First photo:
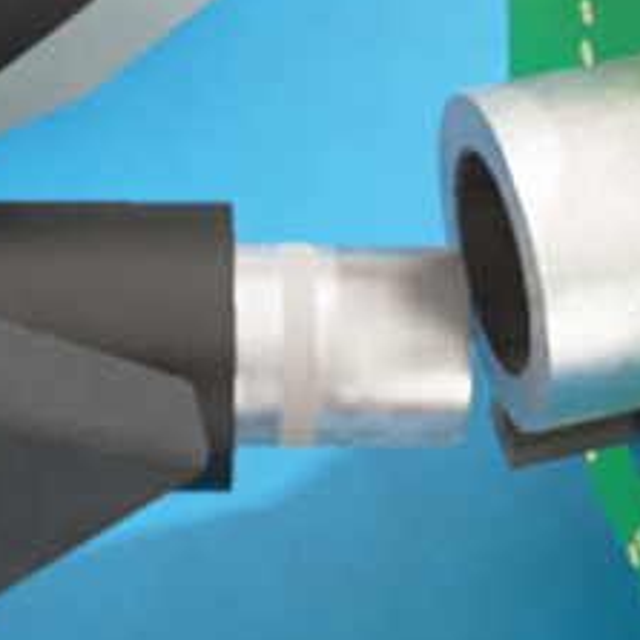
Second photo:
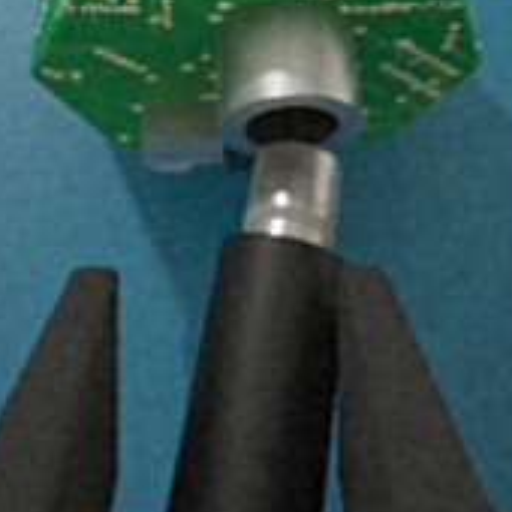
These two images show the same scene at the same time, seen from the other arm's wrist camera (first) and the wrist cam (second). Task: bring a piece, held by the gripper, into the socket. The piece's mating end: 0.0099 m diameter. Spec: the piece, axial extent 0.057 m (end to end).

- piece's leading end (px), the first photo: (458, 346)
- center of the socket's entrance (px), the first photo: (491, 261)
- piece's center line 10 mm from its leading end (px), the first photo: (253, 345)
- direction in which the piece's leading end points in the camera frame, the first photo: [1.00, 0.00, 0.02]
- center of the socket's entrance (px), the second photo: (291, 128)
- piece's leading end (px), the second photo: (299, 160)
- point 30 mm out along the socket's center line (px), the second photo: (318, 448)
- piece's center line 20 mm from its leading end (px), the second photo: (269, 350)
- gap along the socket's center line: 1.4 mm
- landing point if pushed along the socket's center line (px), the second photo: (298, 149)
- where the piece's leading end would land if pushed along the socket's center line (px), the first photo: (485, 340)
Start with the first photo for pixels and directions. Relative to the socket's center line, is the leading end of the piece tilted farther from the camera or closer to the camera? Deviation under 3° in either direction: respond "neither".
closer
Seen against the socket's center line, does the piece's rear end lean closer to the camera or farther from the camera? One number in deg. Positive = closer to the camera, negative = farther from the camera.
-6
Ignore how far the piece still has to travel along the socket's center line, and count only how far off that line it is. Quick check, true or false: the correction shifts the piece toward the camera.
True
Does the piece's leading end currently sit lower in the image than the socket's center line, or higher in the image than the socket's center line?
lower
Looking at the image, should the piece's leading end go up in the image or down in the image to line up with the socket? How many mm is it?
3.6 mm up
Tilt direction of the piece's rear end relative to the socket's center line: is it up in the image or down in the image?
up
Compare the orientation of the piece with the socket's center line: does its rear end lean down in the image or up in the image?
up
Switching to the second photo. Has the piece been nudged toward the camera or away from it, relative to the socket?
Away from it
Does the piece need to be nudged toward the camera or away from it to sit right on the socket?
Toward it
